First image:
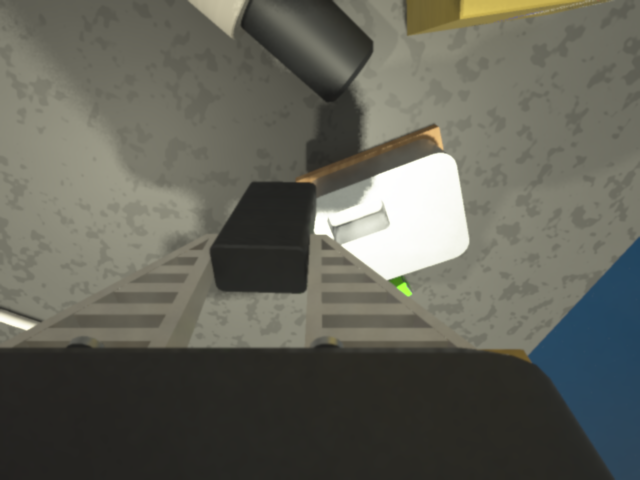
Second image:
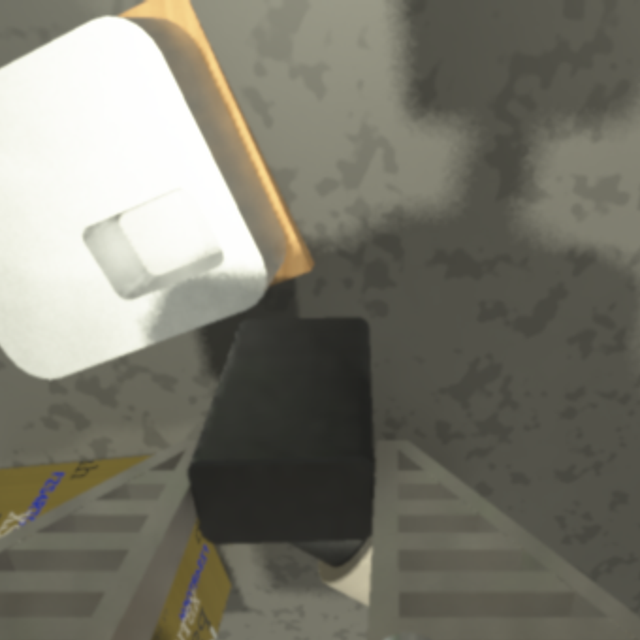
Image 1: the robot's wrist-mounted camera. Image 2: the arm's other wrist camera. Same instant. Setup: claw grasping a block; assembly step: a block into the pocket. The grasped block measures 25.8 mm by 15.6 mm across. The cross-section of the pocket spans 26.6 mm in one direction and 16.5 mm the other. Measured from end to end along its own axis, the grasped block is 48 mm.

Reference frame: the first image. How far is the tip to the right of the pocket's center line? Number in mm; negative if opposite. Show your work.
Tip at (283, 200), pocket at (358, 222)
Gap along the axis ≈ 11.8 mm
Pushed straight in, it lands at (284, 188)
Its miss has a component of 68.4 px left
Scale that way ≈ 2.3 px/mm
Offset = 68.4 / 2.3 = 29.7 mm
Answer: -29.7
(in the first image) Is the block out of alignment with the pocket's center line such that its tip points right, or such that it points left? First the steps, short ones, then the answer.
Tip at (283, 200)
30 mm back along its center line: (270, 238)
If it were straight, that would be at (280, 240)
The difference has a component of 9.3 px left
At about 3.17 px/mm, that's 9.3 / 3.17 = 2.9 mm
Its back end leans asin(2.9 / 30) = 6° that way, so its tip points right
Answer: Right
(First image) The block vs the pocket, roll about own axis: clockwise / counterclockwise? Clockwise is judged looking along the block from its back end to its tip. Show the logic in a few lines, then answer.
Across its tip, its midline runs from (252, 199) to (315, 200)
Matched to the pocket, that would run from (255, 209) to (313, 190)
So it's rolled about 21° clockwise
Answer: Clockwise
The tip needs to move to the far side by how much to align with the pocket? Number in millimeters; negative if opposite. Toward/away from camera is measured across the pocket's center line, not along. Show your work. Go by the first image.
The first image: tip at (283, 200), pocket at (358, 222)
The second image: tip at (306, 352), pocket at (153, 247)
Let g be the gap along the axis, d the offset away from the first image's camera, and s the offset to the right in the first image
s ≈ -29.7 mm
In the first image it looks -17.2 mm out along the axis: 0.5 g + 0.85 d + 0.17 s = -17.2
In the second image it looks -9.4 mm out along the axis: 0.47 g - 0.4 d + 0.79 s = -9.4
Solving: g = 11.8 mm, d = -21.3 mm
Answer: 21.3
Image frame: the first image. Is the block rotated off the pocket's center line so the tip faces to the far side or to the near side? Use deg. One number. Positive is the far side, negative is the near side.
2
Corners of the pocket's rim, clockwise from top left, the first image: (324, 217), (382, 196), (391, 227), (337, 246)
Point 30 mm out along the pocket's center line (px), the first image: (370, 260)
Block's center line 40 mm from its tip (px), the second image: (289, 472)
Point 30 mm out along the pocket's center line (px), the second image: (87, 300)
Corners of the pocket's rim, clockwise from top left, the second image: (76, 231), (188, 183), (229, 262), (122, 304)
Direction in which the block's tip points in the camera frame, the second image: [-0.05, -0.58, 0.81]
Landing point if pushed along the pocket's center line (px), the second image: (315, 329)
